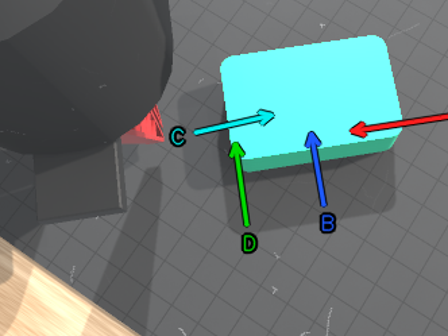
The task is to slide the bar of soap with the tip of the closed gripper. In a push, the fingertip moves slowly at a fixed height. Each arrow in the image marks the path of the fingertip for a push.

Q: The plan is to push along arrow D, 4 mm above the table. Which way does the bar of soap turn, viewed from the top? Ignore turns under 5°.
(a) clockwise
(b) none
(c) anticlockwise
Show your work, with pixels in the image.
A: The push goes from [246, 224] to [235, 144].
In the image, it goes mostly up.
The center of mass is at [309, 104]. Projected to the push's height, it's at [309, 110].
The push's line passes left of the center of mass.
Pushing up, left of the center of mass, turns it clockwise.
Answer: a
